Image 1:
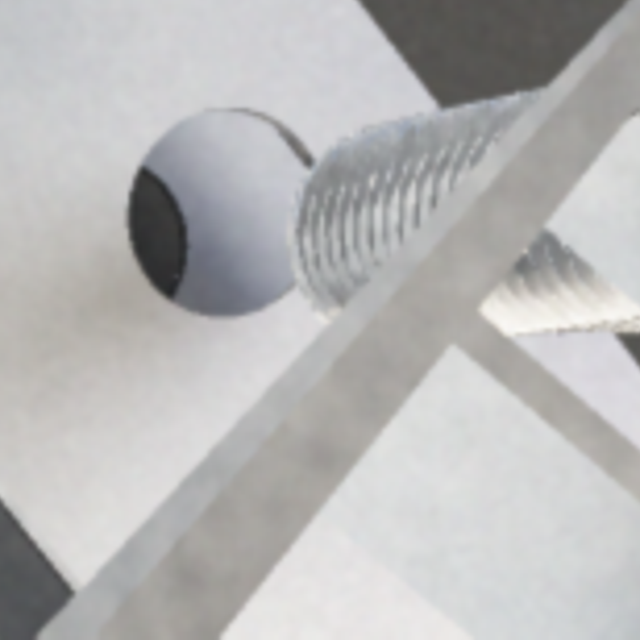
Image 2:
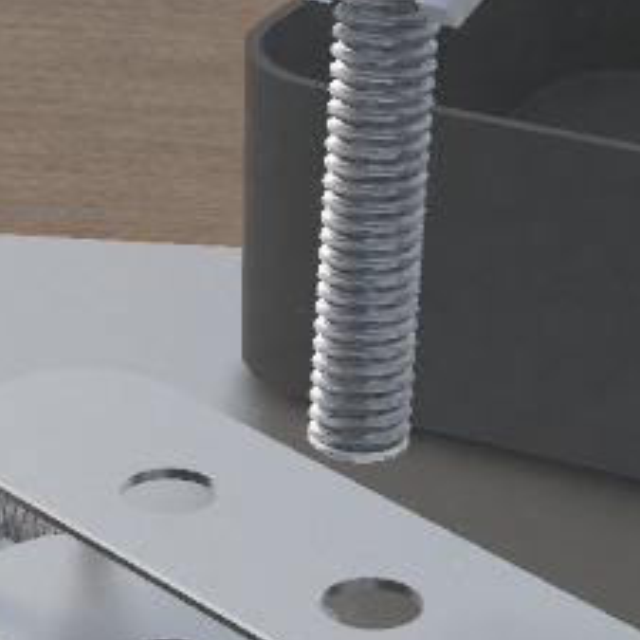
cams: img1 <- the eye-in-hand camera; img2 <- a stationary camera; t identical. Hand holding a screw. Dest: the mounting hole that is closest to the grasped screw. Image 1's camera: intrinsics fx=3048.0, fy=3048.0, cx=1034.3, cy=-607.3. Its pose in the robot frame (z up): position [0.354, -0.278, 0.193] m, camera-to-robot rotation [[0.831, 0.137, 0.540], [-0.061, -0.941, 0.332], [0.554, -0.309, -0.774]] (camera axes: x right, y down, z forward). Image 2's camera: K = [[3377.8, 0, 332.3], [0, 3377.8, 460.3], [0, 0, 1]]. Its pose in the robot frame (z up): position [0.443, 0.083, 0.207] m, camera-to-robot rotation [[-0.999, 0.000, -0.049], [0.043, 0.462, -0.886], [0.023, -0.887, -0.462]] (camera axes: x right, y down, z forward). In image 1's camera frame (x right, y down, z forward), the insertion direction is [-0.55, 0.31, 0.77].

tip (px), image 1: [386, 231]
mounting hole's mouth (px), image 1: [228, 211]
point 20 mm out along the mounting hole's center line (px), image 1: [355, 175]
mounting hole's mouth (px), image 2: [371, 603]
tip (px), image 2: [357, 442]
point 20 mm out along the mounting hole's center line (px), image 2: [376, 452]
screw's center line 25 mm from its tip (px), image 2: [371, 240]
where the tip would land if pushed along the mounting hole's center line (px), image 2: [353, 590]
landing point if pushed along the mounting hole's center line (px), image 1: [259, 263]

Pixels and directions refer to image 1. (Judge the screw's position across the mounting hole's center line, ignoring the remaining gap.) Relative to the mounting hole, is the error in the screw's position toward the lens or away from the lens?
Away from the lens

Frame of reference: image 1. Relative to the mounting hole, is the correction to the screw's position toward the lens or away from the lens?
Toward the lens

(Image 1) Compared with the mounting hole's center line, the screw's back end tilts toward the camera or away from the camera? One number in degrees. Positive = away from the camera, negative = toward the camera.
-3
